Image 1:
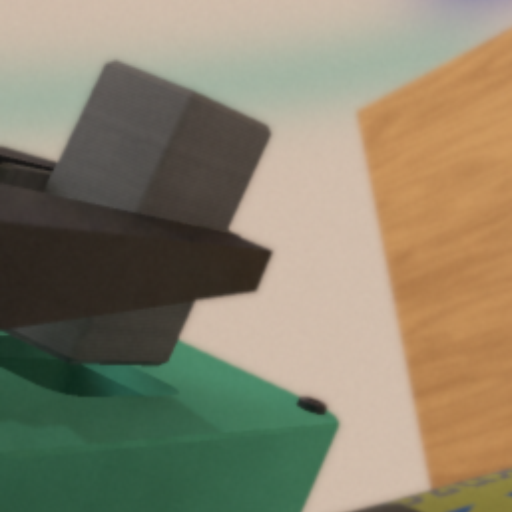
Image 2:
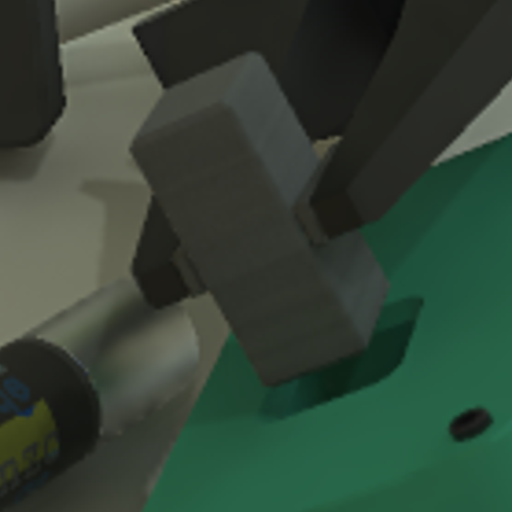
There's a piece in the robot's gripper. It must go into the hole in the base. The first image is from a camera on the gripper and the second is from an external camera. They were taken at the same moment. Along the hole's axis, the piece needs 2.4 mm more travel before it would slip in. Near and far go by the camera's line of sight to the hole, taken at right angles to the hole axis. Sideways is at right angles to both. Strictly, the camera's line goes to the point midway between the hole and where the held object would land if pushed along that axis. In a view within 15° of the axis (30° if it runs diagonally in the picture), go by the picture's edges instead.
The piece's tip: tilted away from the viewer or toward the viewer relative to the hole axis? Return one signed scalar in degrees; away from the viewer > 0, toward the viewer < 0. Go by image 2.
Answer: 0
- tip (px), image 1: (78, 346)
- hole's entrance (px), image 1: (69, 365)
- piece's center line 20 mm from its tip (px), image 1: (150, 190)
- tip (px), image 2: (330, 340)
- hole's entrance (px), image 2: (340, 358)
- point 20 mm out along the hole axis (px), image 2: (256, 210)
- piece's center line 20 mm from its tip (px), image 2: (246, 191)
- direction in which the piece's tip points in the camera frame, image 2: [0.50, 0.85, 0.14]
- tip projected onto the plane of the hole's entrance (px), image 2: (340, 358)
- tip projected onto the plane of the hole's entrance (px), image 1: (69, 365)
